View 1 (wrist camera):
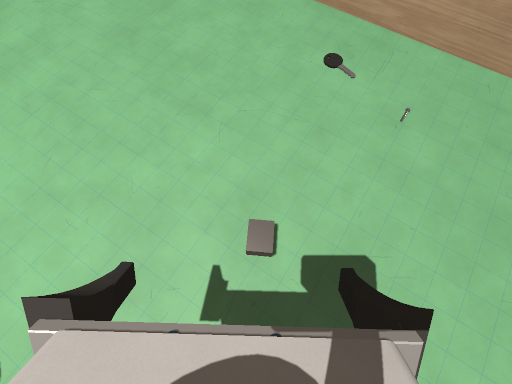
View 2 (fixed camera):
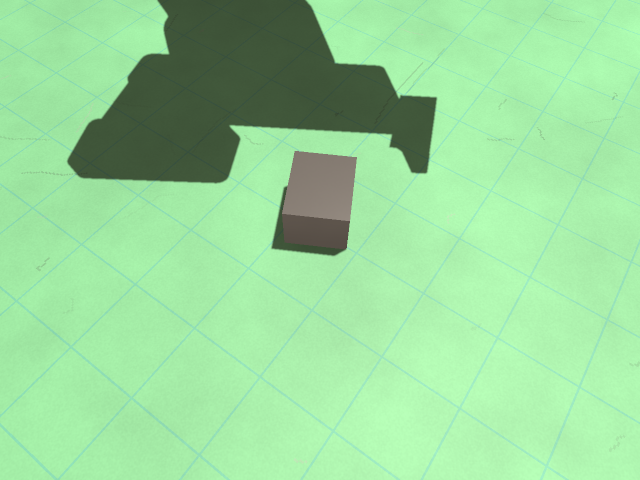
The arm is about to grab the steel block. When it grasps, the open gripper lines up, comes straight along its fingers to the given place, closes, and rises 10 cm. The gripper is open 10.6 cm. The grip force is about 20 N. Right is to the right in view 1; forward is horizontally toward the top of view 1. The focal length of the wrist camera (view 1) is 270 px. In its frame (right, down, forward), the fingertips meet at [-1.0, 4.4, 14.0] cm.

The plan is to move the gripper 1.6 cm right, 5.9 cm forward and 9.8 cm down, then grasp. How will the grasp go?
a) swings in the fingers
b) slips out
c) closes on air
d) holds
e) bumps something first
b

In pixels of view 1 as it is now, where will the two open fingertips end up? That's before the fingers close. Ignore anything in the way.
[206, 221] and [318, 224]

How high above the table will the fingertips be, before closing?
2.3 cm

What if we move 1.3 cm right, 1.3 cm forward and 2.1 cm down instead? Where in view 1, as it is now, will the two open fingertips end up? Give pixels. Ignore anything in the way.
[174, 255] and [348, 260]

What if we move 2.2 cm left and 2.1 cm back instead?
[82, 317] and [299, 324]
